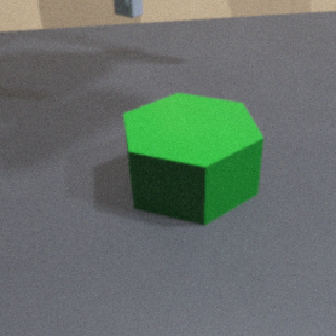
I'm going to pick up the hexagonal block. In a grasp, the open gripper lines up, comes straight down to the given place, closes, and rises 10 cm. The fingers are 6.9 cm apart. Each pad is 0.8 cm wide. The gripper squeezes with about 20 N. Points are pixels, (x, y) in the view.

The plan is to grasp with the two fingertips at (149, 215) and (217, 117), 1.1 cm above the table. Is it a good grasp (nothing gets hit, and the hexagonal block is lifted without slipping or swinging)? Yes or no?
Yes
